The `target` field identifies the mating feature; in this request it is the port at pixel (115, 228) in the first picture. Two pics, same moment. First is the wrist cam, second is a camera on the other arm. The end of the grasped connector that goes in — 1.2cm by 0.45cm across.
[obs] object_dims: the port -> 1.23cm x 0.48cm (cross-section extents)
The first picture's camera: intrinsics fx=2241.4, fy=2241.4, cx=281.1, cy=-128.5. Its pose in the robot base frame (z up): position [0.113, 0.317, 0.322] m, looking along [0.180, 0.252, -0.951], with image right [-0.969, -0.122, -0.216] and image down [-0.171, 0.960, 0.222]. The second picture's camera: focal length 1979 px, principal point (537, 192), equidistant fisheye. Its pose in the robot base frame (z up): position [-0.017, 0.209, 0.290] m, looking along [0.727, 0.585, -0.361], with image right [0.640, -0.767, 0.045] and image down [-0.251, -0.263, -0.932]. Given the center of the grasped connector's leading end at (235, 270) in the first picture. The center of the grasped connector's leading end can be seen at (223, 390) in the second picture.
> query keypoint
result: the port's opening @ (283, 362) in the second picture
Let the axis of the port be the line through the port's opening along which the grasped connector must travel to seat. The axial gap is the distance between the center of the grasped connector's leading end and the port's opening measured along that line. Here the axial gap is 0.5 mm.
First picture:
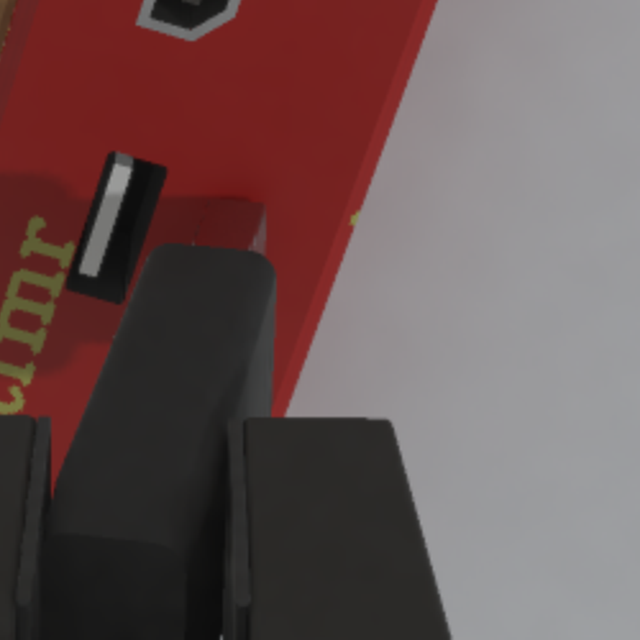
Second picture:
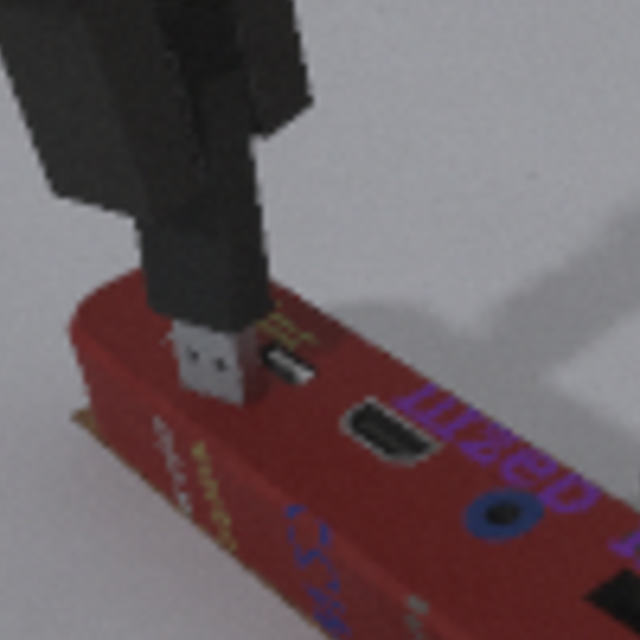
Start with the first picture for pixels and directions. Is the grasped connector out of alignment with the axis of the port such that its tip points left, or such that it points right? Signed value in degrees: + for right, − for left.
8

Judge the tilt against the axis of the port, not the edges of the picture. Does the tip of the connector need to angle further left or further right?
Further left

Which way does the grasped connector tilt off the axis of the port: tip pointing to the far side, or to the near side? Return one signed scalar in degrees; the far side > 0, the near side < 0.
-1

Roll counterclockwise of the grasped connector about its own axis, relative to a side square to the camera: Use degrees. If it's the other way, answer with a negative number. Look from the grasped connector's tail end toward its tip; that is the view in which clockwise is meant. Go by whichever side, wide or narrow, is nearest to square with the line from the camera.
14

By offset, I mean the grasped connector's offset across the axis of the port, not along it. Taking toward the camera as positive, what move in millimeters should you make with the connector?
2.5 mm

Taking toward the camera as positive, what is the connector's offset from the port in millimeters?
-2.5 mm

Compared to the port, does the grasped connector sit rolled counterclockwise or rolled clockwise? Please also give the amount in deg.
16 degrees counterclockwise
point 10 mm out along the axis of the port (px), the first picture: (107, 291)
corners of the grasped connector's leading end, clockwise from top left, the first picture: (208, 196), (267, 201), (262, 342), (204, 336)
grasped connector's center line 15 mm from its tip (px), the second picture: (208, 291)
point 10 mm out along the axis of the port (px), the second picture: (268, 302)
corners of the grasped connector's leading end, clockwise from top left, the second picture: (181, 387), (203, 373), (267, 394), (244, 408)
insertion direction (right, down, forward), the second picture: [0.14, 0.86, 0.49]
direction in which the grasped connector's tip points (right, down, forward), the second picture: [0.07, 0.92, 0.38]
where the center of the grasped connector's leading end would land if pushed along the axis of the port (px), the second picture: (224, 393)
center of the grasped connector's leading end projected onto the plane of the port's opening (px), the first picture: (235, 266)

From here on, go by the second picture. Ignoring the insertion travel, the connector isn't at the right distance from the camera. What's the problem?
It's too close to the camera.

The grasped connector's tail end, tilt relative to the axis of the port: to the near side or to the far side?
far side

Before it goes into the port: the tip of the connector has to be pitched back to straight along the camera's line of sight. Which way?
Away from the lens
